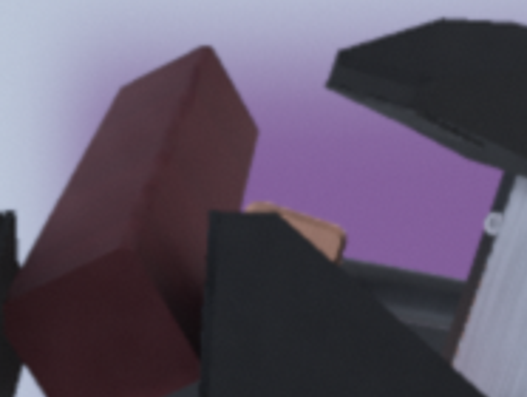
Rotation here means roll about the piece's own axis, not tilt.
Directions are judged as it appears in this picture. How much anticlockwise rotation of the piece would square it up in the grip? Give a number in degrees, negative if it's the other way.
-29
